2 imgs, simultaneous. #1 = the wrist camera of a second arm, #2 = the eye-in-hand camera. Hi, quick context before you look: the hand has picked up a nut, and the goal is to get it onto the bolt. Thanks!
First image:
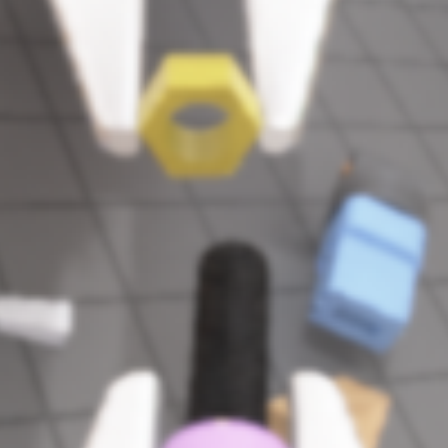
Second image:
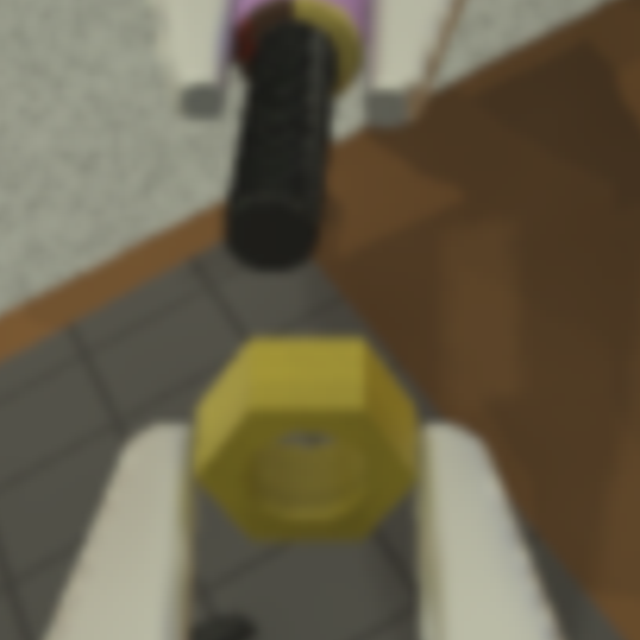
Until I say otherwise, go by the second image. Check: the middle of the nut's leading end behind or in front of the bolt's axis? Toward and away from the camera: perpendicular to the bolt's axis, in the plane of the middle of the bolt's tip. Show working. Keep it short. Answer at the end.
The second image: leading end at (307, 403), bolt at (269, 236)
The first image: leading end at (200, 132), bolt at (233, 265)
Let g be the gap along the axis, d the offset away from the second image's camera, and s the offset to the right in the second image
s ≈ 4.3 mm
In the second image it looks 10.8 mm out along the axis: 0.61 g + 0.79 d - 0.02 s = 10.8
In the first image it looks 15.5 mm out along the axis: 0.66 g - 0.74 d - 0.09 s = 15.5
Solving: g = 21.2 mm, d = -2.6 mm
=> in front
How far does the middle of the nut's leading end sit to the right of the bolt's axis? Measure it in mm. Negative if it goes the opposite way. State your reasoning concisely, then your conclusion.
Leading end at (307, 403), bolt at (269, 236)
Gap along the axis ≈ 21.2 mm
Pushed straight on, it lands at (327, 218)
Its miss has a component of 55.0 px to the right
Scale that way ≈ 12.78 px/mm
Offset = 55.0 / 12.78 = 4.3 mm
=> +4.3
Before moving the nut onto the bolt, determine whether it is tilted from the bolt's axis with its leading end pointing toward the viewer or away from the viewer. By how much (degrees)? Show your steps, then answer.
If it were straight, the nut would be seen about 43° from end-on
It's seen about 46° from end-on
Its back end leans 46 - 43 = 3° away from the viewer, so its leading end points toward the viewer
=> toward, 3°
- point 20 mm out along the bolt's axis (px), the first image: (238, 153)
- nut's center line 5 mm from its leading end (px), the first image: (199, 110)
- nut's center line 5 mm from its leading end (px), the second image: (306, 457)
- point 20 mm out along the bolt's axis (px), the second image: (243, 411)
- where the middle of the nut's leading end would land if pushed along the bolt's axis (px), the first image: (191, 249)
